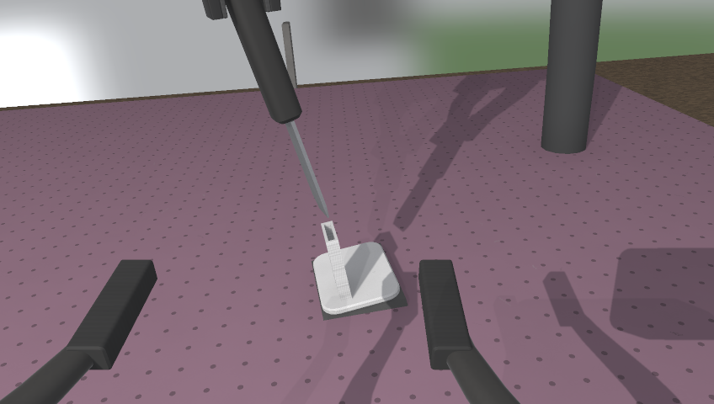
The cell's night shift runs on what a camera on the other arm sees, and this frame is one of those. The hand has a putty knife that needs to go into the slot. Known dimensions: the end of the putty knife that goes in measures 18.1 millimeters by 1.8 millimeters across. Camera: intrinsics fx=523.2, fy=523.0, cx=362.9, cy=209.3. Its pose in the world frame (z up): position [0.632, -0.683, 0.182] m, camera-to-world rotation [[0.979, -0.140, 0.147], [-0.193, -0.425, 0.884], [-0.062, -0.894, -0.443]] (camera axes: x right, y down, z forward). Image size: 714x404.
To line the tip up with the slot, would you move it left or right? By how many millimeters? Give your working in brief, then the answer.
Tip at [324, 212], slot at [329, 231]
Gap along the axis ≈ 12.0 mm
Pushed straight in, it lands at [329, 231]
Its miss has a component of 0.3 px left
Scale that way ≈ 1.83 px/mm
Offset = 0.3 / 1.83 = 0.2 mm
Answer: 0.2 mm right
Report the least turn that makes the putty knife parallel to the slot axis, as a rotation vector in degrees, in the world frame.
[0, 7, 0]
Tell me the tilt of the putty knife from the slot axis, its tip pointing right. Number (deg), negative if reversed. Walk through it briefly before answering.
Tip at [324, 212]
50 mm back along its center line: [291, 128]
If it were straight, that would be at [302, 124]
The difference has a component of 11.5 px left
At about 2.03 px/mm, that's 11.5 / 2.03 = 5.7 mm
Its back end leans asin(5.7 / 50) = 7° that way, so its tip points right
Answer: 7
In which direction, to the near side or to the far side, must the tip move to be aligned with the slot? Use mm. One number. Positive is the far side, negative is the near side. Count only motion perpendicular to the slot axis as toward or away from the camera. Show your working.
Tip at [324, 212], slot at [329, 231]
Gap along the axis ≈ 12.0 mm
Pushed straight in, it lands at [329, 231]
Its miss has a component of 0.4 px to the near side
Scale that way ≈ 0.88 px/mm
Offset = 0.4 / 0.88 = 0.5 mm
Answer: 0.5
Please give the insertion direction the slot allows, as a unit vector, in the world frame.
[0.12, 0.00, -0.99]
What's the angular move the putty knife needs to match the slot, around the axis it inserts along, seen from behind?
11 degrees clockwise
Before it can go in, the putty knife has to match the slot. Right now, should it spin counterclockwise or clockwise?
clockwise
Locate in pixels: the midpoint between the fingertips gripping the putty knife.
[243, 13]
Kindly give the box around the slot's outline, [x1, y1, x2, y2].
[323, 222, 335, 240]
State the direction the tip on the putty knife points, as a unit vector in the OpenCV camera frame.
[0.29, 0.84, 0.46]
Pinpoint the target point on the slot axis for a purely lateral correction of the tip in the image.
[324, 212]
